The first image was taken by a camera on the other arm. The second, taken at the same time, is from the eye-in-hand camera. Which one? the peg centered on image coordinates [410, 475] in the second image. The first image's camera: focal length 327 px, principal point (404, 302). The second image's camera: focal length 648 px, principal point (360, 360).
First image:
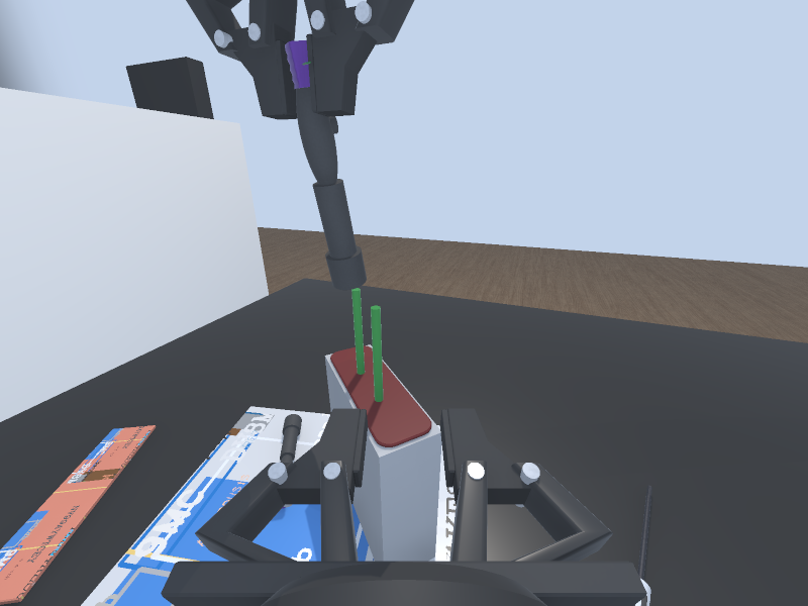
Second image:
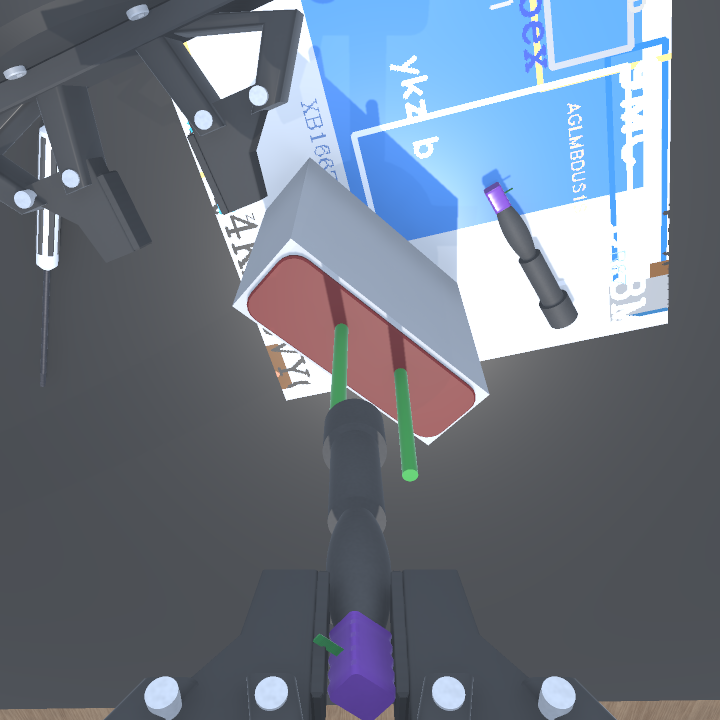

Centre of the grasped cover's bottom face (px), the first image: (349, 281)
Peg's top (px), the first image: (355, 289)
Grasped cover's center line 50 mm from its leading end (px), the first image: (325, 171)
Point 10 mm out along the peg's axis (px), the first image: (355, 273)
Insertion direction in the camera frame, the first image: [0.00, 0.92, 0.38]
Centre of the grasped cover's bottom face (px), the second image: (353, 425)
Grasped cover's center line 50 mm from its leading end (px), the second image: (357, 534)
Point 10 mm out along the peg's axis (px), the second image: (412, 497)
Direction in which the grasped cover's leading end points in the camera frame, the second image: [-0.02, -0.35, 0.94]
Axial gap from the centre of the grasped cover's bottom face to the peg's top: 18.5 mm
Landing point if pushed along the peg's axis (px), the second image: (354, 386)
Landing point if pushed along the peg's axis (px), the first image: (352, 316)

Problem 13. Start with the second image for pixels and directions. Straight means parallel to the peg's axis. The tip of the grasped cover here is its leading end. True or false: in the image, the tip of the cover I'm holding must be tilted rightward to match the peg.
True

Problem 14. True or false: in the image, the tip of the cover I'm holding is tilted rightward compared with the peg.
False

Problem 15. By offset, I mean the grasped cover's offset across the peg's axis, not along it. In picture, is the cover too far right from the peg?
No

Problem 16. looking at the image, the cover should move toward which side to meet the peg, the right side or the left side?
the right side

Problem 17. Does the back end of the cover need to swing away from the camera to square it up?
Yes

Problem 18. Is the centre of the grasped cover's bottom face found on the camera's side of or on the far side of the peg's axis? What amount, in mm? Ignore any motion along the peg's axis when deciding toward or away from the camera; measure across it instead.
Camera's side, 36.5 mm

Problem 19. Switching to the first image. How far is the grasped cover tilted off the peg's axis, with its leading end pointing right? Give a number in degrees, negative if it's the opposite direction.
7.5

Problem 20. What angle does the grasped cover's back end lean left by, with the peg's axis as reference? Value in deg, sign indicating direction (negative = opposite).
7.5
